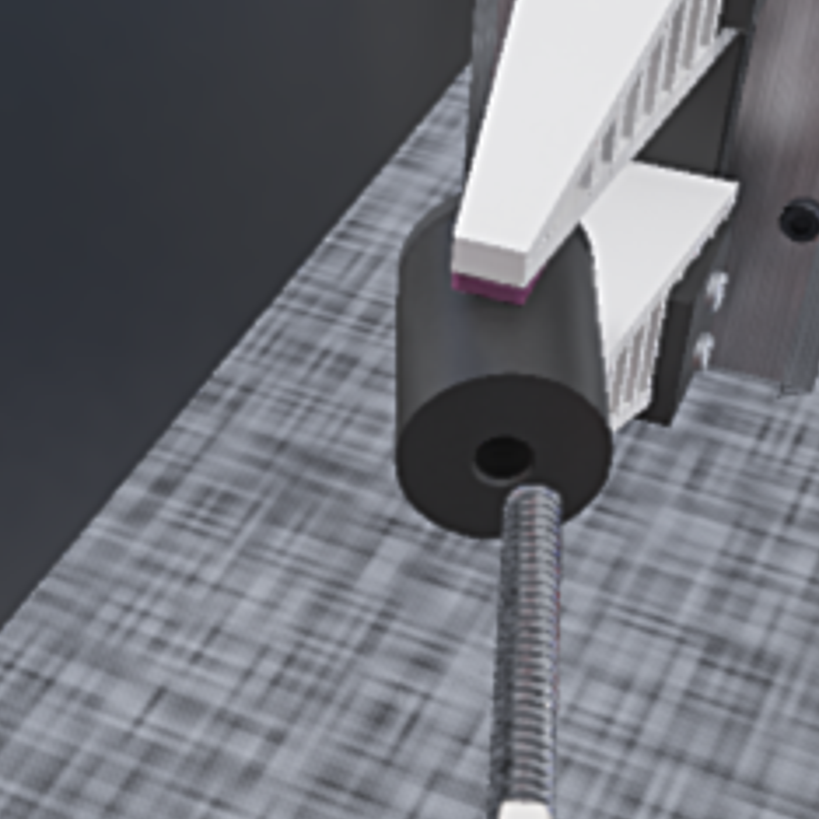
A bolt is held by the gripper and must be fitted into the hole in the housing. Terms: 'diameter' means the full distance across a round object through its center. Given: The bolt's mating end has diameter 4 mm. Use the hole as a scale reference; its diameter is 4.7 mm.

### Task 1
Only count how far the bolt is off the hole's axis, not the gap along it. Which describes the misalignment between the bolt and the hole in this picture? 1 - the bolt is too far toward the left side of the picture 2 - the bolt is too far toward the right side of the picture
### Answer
2
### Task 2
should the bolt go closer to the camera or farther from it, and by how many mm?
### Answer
farther from the camera, 16.3 mm
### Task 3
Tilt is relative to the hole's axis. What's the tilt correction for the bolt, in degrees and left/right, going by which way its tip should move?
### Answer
4° left
